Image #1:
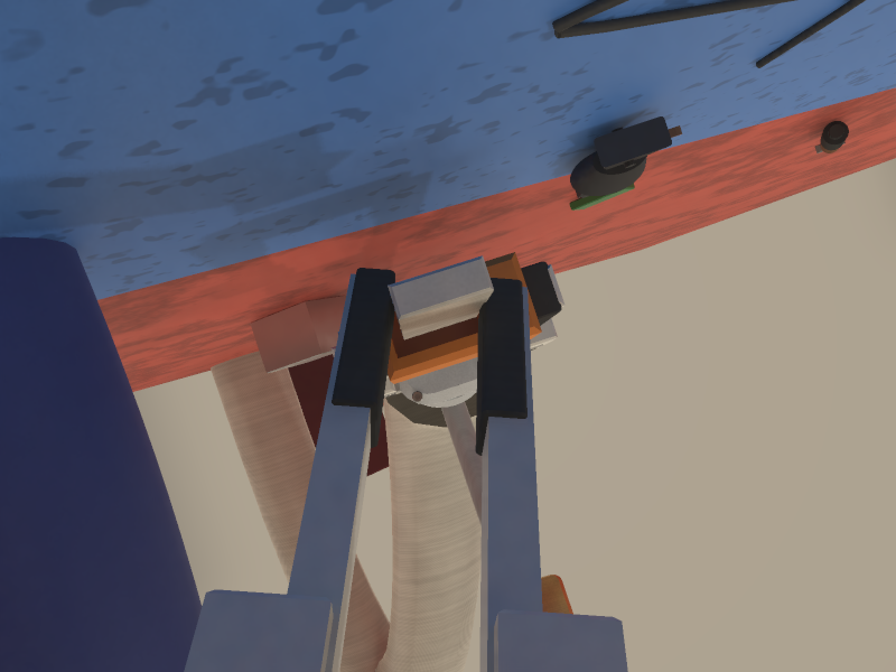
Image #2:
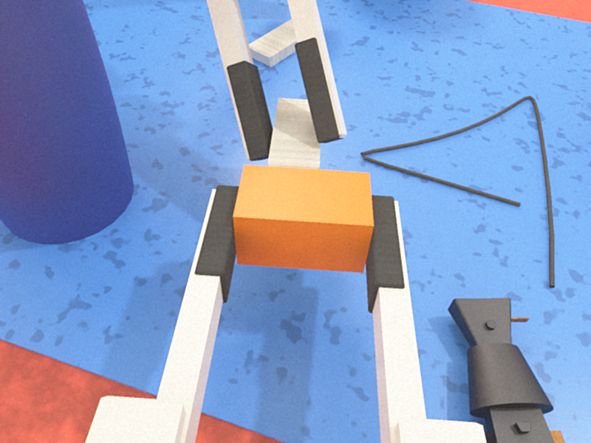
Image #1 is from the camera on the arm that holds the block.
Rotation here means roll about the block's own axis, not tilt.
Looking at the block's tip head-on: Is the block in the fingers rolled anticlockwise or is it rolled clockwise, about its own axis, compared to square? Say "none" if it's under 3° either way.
clockwise
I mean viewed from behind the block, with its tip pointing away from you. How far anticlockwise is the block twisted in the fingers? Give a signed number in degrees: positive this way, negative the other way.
22
